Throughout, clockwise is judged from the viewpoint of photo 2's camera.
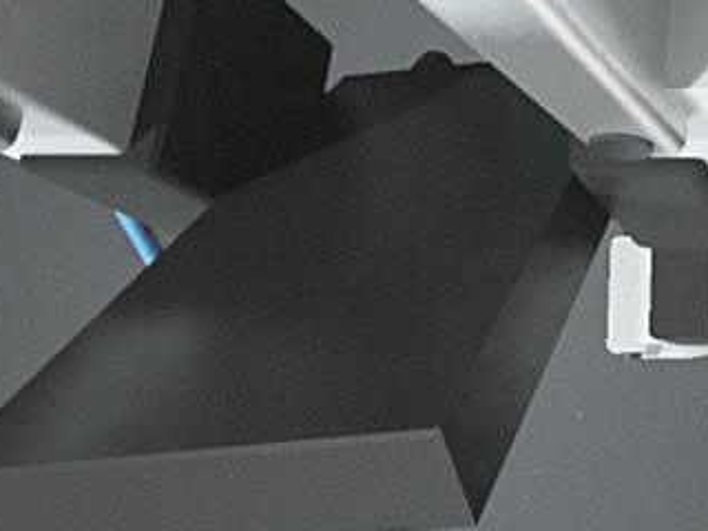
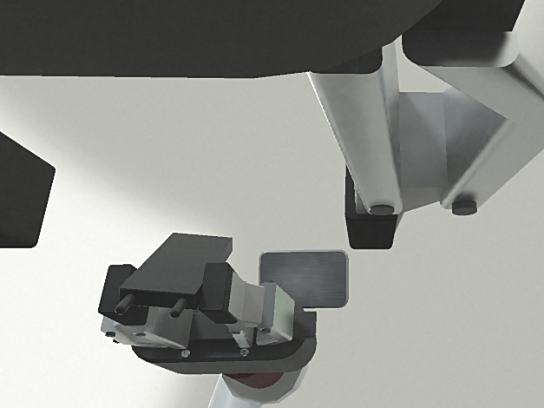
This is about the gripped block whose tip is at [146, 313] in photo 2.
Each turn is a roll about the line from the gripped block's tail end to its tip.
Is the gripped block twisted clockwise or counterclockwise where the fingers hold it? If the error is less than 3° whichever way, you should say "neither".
Clockwise
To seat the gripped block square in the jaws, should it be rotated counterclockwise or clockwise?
Counterclockwise
